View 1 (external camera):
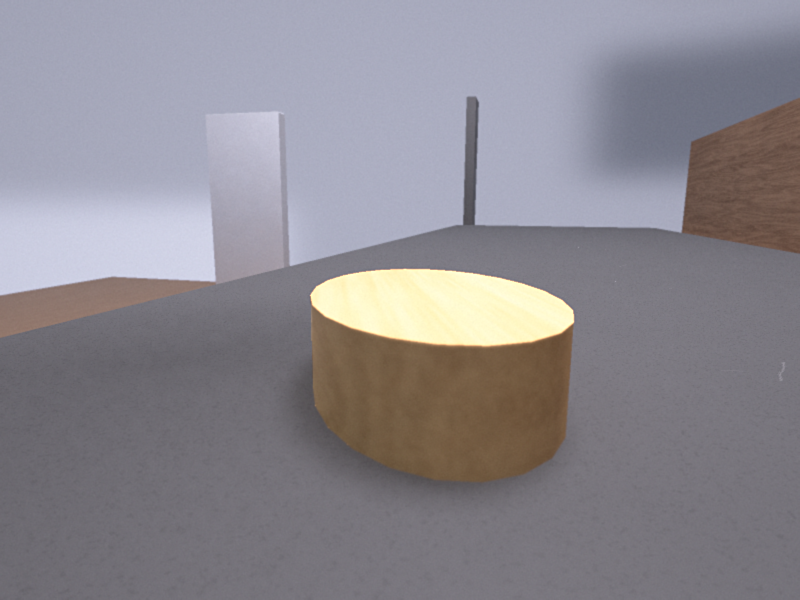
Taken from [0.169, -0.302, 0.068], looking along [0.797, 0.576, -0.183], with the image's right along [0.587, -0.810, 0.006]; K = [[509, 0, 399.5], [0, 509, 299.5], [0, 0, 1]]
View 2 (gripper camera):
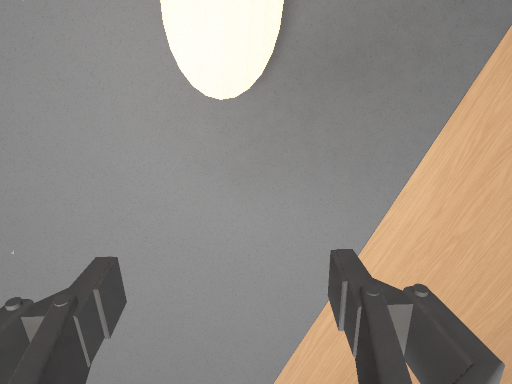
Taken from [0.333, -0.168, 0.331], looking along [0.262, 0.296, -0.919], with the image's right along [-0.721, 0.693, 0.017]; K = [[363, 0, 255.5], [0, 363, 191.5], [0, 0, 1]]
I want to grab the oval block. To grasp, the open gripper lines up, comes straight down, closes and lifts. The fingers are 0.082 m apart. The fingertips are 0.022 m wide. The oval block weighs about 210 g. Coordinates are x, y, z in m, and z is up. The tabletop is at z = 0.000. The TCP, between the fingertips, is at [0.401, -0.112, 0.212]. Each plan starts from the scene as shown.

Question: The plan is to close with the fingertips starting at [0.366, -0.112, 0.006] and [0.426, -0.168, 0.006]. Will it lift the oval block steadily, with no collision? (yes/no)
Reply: no

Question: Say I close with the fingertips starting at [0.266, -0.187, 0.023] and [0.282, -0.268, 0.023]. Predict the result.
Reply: It slips out as the fingers close.
